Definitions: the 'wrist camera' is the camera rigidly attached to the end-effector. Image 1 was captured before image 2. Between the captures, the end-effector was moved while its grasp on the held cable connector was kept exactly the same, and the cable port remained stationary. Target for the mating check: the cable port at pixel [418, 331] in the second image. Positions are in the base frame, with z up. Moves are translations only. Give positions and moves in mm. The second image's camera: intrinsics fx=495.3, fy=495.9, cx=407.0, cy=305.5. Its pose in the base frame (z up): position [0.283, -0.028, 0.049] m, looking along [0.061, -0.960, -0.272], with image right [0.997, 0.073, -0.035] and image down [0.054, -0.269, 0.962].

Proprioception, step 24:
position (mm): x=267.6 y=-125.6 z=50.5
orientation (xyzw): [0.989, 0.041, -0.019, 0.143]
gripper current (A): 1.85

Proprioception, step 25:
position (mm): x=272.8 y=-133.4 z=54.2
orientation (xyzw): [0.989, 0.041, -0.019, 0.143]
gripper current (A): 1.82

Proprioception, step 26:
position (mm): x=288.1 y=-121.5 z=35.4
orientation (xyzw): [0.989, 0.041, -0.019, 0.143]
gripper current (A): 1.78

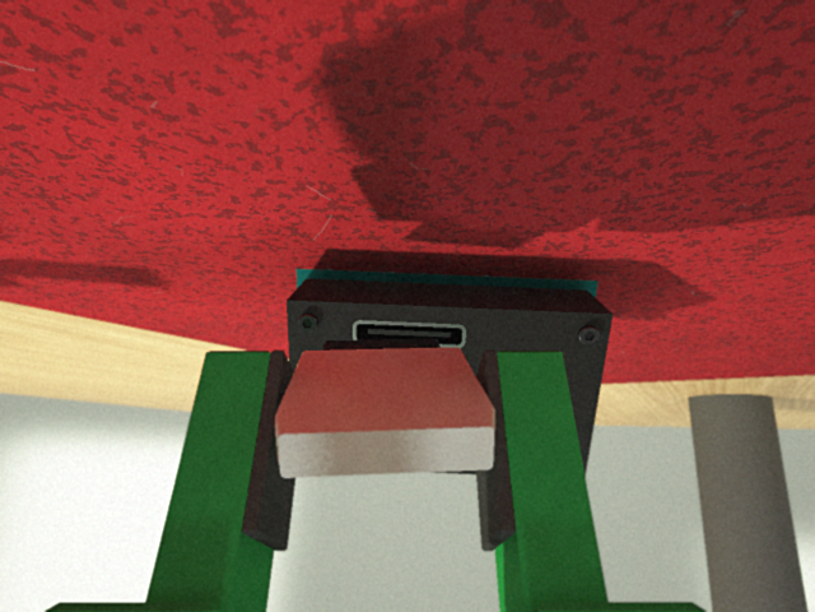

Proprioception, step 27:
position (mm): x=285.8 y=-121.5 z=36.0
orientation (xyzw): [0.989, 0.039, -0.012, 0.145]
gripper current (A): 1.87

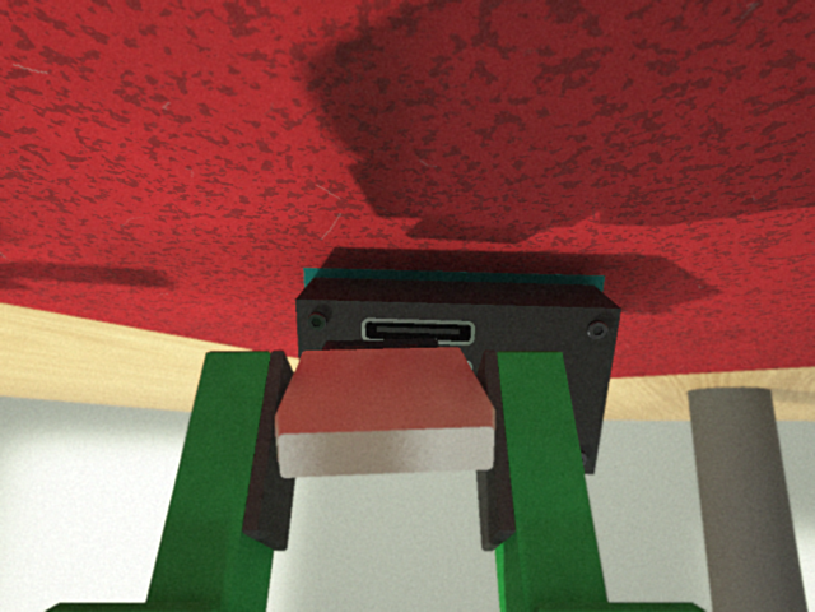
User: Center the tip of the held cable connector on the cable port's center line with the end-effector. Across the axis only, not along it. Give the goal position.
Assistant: x=294.2 y=-121.0 z=36.4

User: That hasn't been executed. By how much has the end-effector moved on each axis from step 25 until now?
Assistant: x=13.0 y=11.9 z=-18.2

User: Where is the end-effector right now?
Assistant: x=285.8 y=-121.5 z=36.0

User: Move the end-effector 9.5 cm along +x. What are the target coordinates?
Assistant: x=380.8 y=-121.5 z=36.0
